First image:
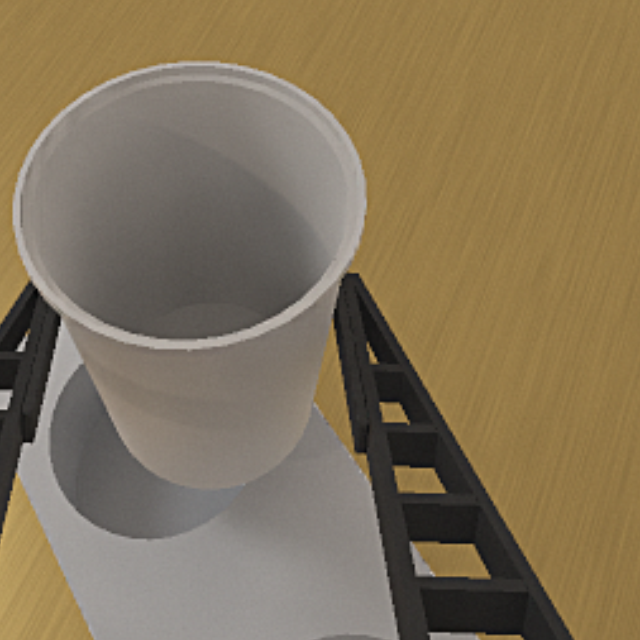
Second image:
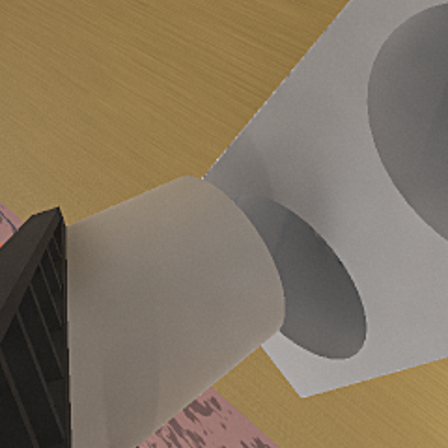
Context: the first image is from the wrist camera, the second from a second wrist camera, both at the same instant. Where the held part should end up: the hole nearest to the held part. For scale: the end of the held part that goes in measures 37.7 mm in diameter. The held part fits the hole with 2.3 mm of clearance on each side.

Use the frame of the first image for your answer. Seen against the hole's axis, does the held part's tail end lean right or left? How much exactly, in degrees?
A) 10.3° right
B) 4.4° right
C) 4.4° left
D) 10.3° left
B

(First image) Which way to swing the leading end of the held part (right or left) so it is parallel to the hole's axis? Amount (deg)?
Right, 4.4°
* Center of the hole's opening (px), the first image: x=154, y=426
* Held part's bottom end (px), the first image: x=211, y=389
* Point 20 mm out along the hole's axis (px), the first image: x=137, y=381
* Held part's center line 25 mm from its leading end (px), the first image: x=203, y=319
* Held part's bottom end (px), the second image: x=221, y=258
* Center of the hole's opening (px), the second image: x=287, y=278
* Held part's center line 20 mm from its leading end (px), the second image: x=143, y=305
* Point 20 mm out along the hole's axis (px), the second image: x=218, y=331
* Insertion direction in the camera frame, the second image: [0.79, -0.55, 0.28]
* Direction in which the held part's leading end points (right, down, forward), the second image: [0.83, -0.48, 0.28]
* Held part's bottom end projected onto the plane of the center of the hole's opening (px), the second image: x=261, y=228
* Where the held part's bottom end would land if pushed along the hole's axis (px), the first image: x=218, y=415
